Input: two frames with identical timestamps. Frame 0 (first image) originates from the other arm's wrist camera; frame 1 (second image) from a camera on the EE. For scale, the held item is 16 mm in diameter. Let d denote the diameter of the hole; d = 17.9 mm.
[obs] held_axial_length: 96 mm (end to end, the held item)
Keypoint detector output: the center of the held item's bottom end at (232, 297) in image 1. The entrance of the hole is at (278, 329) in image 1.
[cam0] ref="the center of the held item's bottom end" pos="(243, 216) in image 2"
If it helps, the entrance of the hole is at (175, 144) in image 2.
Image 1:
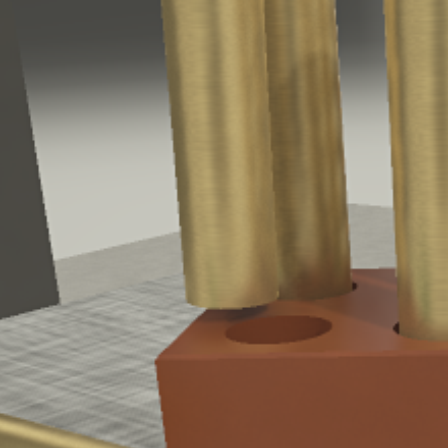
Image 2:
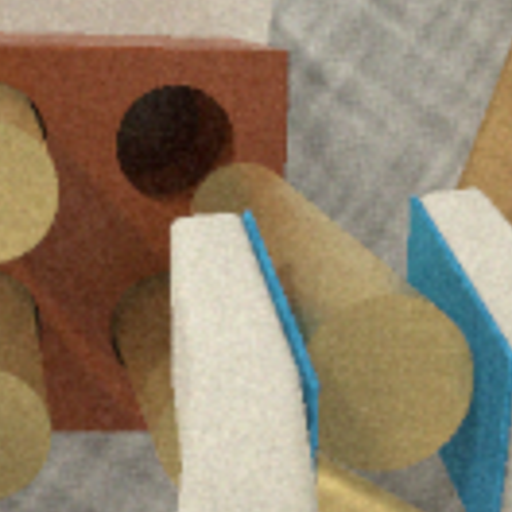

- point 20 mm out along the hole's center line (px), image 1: (267, 205)
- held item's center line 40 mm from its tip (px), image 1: (215, 49)
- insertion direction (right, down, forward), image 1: [0.06, 0.91, 0.40]
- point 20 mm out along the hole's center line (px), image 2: (193, 160)
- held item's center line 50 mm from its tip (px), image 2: (298, 282)
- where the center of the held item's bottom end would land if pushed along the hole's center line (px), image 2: (239, 213)
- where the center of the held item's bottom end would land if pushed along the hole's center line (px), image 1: (234, 314)
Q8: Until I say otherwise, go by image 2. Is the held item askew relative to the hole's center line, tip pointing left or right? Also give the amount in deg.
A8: right, 2°
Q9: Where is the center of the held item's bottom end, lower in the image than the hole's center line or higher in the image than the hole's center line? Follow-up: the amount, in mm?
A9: lower, 10 mm
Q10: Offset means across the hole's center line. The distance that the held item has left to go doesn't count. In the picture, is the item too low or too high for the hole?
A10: It's too low in the picture.
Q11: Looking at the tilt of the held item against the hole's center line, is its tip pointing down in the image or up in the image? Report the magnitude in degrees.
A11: 0°
